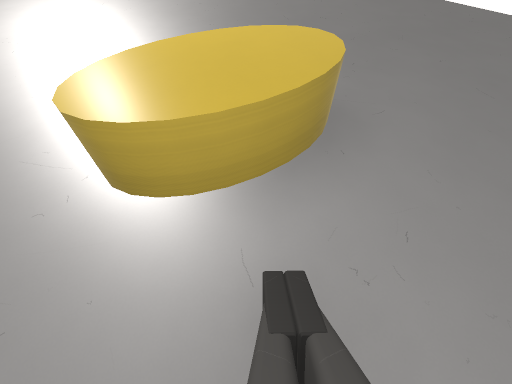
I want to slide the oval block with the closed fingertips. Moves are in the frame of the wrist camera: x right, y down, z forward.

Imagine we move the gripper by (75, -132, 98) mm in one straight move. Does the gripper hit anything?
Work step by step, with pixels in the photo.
Path of the gripper's tip: (283, 290) to (370, 60)
Height above the table: 7 mm to 16 mm
Nothing is in the way.
Answer: No.
